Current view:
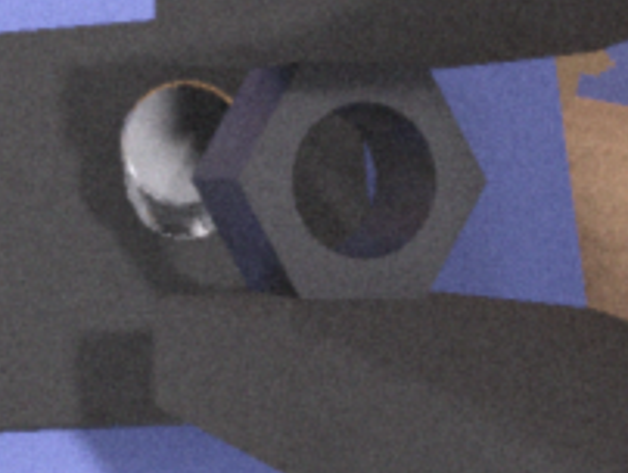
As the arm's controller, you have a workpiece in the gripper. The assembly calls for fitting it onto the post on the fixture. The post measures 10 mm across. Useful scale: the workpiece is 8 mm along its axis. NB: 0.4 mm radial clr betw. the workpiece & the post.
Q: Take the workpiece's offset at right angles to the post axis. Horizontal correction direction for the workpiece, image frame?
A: left
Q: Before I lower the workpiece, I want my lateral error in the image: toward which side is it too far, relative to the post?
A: The right.
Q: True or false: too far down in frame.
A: True
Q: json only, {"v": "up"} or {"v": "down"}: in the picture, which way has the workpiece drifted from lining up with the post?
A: {"v": "down"}
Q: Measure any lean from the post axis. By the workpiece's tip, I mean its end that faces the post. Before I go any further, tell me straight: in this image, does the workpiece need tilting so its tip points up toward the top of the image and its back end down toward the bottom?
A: No
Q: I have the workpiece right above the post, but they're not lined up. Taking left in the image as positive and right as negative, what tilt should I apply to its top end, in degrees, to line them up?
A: 21°
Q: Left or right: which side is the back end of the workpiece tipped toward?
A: Right
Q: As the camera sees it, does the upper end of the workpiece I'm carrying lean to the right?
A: Yes
